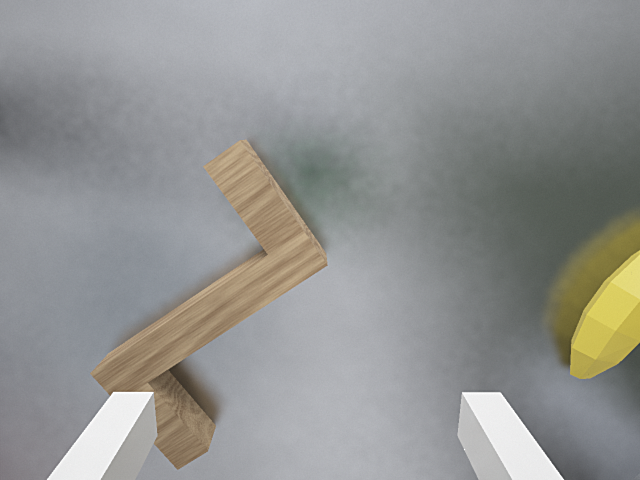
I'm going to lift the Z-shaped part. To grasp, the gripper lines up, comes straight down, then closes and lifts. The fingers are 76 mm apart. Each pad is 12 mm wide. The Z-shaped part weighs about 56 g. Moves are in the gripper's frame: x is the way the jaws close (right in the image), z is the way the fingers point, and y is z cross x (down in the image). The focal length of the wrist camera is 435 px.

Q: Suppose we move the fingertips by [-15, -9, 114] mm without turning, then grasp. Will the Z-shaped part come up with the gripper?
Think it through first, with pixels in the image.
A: Open fingertips: [203, 253] and [355, 255]
Their height above the table: 6 mm
Way in: clear.
The fingers overlap it by 14 mm from their tips.
Width at the pads: 40 mm
Once gripped, the pads press on it about 20° from head-on.
Weight: about 56 g
Center of mass: [210, 312], 49 mm horizontally from the middle of where it's gripped
The pads can hold that.
Answer: Yes

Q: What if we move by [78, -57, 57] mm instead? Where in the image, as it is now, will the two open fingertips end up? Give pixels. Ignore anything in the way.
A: [424, 169] and [638, 171]

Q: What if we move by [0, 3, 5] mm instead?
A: [163, 410] and [451, 410]

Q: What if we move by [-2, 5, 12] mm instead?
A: [165, 402] and [435, 402]

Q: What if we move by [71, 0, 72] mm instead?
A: [388, 304] and [570, 305]
